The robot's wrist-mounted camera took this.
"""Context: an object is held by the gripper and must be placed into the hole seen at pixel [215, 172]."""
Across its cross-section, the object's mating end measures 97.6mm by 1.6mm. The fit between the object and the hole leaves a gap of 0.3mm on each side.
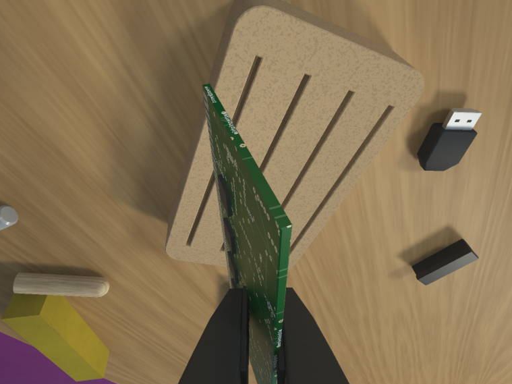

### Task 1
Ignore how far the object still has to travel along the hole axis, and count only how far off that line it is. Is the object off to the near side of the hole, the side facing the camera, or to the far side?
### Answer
near
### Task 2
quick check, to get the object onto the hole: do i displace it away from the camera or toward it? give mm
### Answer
away from the camera, 6 mm
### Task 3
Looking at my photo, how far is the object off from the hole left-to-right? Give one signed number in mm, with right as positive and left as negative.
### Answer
+3 mm
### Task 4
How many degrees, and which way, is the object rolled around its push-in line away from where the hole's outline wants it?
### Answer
22.8° counterclockwise.
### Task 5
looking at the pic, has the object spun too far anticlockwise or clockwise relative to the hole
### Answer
anticlockwise
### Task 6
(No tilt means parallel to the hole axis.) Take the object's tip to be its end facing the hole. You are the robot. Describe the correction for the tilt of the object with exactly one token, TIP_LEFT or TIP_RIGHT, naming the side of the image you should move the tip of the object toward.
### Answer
TIP_RIGHT
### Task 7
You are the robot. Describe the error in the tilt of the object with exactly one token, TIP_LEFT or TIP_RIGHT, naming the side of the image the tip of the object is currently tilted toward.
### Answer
TIP_LEFT
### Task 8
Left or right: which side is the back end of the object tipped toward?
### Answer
Right
